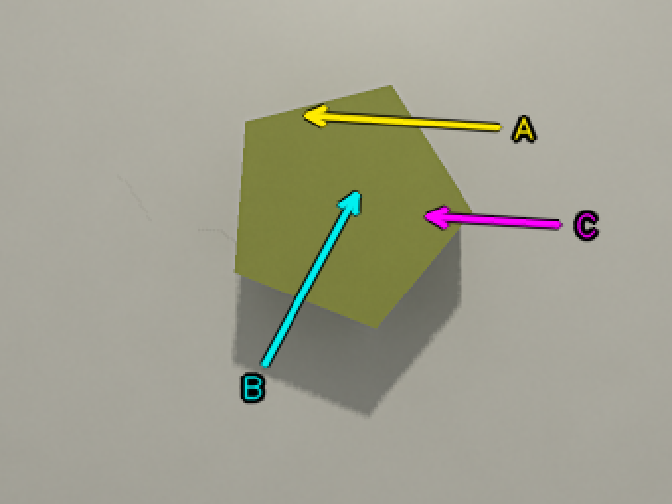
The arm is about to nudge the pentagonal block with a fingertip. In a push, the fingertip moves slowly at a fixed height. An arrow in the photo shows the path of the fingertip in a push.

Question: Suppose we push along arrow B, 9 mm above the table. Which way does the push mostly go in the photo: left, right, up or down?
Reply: up

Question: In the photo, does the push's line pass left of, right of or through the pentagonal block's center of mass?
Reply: Through it

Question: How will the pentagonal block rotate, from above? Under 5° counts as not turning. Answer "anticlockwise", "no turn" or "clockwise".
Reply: no turn
